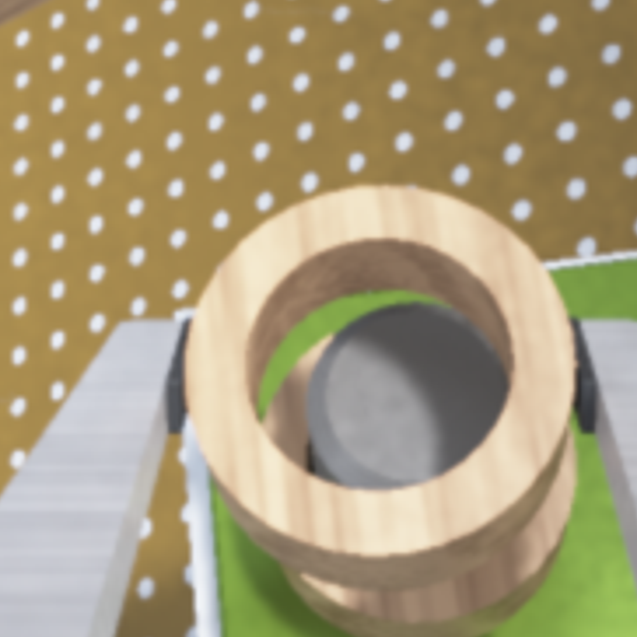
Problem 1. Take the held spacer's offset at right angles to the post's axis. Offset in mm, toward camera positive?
4 mm
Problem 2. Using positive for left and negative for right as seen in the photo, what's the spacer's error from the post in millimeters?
+3 mm
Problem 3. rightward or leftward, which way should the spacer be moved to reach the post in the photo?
rightward
